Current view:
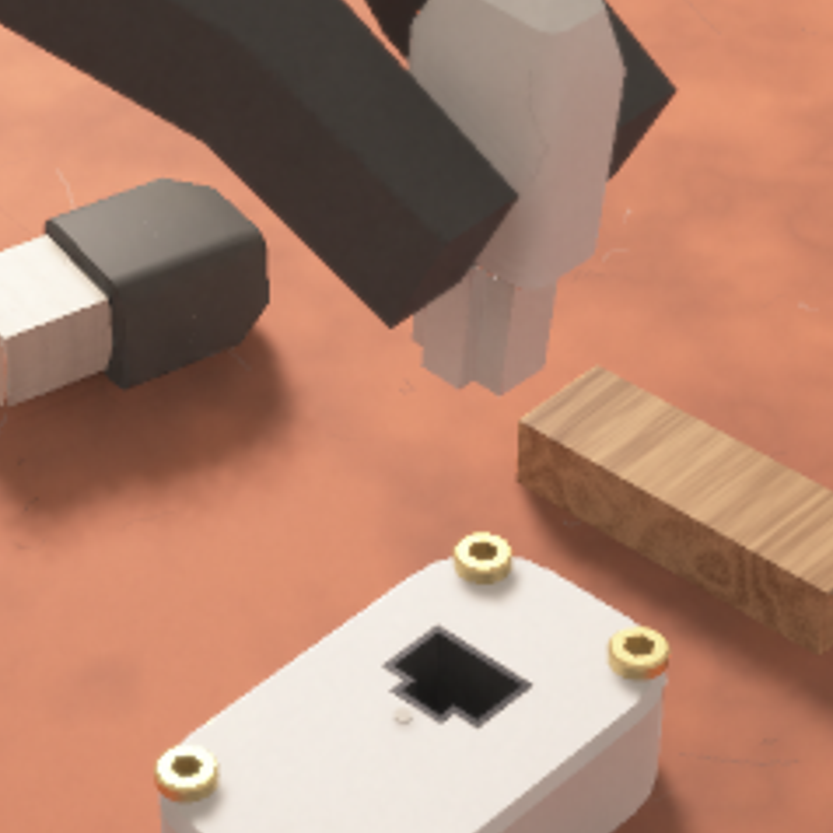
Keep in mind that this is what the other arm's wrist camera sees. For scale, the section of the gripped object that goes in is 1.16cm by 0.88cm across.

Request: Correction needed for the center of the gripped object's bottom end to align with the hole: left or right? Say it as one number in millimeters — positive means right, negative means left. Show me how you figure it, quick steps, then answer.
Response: Tip at (477, 355), hole at (457, 675)
Gap along the axis ≈ 43.5 mm
Pushed straight in, it lands at (467, 675)
Its miss has a component of 10.5 px right
Scale that way ≈ 9.22 px/mm
Offset = 10.5 / 9.22 = 1.1 mm
Answer: -1.1
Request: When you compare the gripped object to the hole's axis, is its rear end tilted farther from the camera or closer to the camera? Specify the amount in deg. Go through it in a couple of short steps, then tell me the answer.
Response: If it were straight, the gripped object would be seen about 53° from end-on
It's seen about 51° from end-on
Its rear end leans 53 - 51 = 2° closer to the camera, so its tip points farther from the camera
Answer: closer, 2°
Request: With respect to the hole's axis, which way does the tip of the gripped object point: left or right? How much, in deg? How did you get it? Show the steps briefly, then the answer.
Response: Tip at (477, 355)
30 mm back along its center line: (511, 95)
If it were straight, that would be at (485, 89)
The difference has a component of 26.2 px right
At about 11.13 px/mm, that's 26.2 / 11.13 = 2.4 mm
Its rear end leans asin(2.4 / 30) = 5° that way, so its tip points left
Answer: left, 5°
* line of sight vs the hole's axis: 46°
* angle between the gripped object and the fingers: 66°
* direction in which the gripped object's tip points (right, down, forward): [-0.05, 0.69, 0.72]
